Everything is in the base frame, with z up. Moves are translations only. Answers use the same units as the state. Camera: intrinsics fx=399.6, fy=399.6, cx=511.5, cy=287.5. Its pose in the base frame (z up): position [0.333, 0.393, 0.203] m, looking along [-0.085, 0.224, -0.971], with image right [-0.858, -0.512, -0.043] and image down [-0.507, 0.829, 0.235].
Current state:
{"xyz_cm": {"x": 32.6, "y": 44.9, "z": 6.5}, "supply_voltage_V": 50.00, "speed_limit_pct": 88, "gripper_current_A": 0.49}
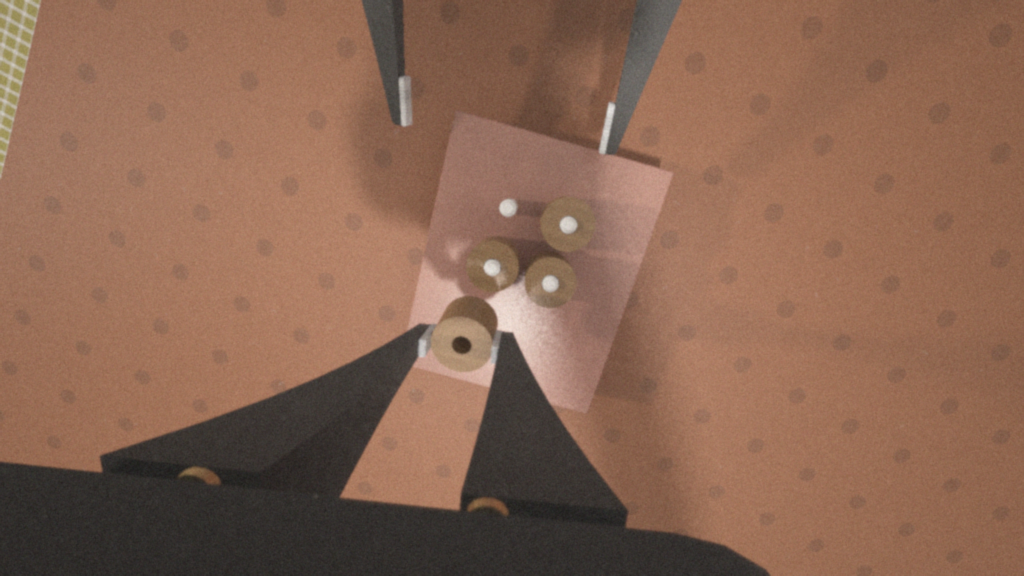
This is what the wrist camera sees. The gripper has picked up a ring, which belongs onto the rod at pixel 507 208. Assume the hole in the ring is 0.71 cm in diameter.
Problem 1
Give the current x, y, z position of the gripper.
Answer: {"x": 32.6, "y": 44.9, "z": 6.5}
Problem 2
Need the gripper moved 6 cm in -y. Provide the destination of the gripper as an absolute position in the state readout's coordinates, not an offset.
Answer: {"x": 32.6, "y": 38.9, "z": 6.5}
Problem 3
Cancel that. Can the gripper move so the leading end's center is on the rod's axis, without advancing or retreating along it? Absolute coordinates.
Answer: {"x": 33.6, "y": 40.5, "z": 6.5}
